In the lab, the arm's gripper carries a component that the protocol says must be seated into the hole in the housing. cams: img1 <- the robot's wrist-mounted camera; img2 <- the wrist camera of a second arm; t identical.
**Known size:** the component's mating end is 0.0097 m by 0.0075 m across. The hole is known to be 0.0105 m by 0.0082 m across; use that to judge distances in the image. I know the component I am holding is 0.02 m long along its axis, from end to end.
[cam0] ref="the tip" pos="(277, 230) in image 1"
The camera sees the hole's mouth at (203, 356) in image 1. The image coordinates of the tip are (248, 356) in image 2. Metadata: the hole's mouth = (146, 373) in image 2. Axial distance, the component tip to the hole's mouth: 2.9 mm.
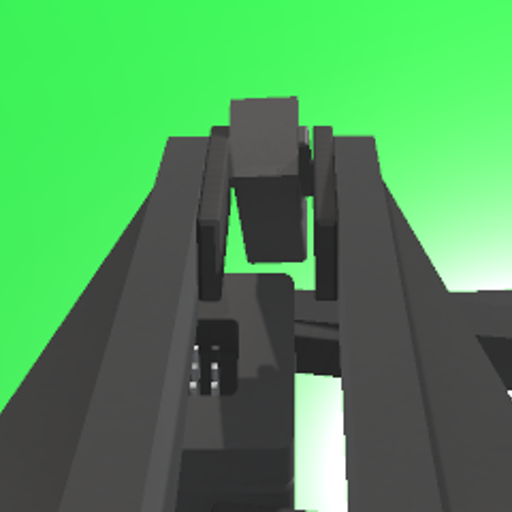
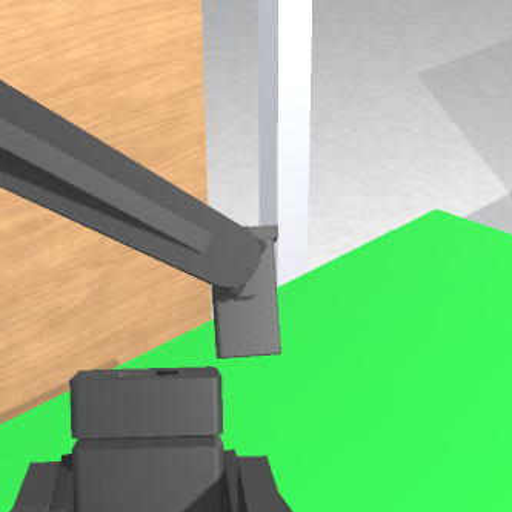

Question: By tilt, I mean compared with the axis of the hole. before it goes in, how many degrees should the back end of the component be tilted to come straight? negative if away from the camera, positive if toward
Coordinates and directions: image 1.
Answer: -2°

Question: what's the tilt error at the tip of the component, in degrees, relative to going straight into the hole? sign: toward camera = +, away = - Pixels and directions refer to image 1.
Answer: -2°

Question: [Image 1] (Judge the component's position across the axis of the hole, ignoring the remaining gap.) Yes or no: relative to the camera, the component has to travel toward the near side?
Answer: Yes

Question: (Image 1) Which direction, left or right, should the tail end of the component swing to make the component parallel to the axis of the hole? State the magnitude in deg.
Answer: Right, 4 degrees

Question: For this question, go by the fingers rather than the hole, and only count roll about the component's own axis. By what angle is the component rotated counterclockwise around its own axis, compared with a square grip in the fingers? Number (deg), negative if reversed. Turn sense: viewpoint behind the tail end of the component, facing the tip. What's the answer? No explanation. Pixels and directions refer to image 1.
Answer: 0

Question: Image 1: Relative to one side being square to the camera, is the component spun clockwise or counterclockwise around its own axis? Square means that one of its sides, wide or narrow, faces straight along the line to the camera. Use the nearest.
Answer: Clockwise
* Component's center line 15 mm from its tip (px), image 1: (266, 160)
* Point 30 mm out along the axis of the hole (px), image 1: (190, 205)
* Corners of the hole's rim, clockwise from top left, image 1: (171, 318), (239, 318), (237, 396), (166, 396)
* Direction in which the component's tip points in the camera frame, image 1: [0.08, 0.66, 0.74]
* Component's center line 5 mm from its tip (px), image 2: (246, 324)
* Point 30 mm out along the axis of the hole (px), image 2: (141, 189)
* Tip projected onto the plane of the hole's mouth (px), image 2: (248, 375)
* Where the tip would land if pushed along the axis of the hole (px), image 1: (277, 244)
